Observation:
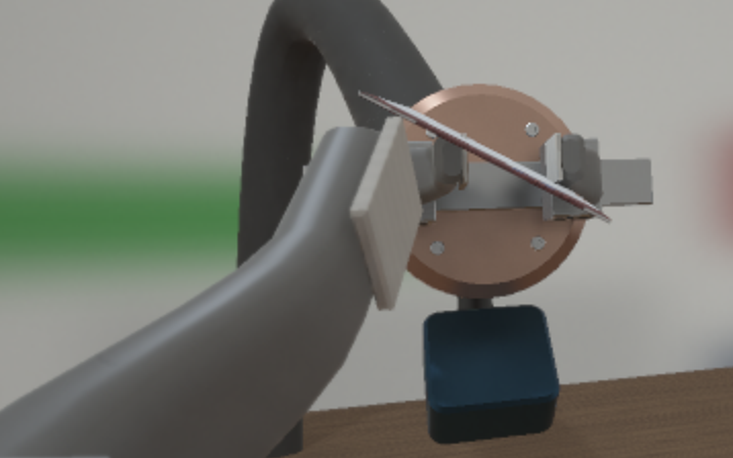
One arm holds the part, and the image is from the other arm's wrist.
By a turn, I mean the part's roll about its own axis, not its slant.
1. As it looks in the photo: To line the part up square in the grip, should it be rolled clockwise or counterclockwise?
Counterclockwise
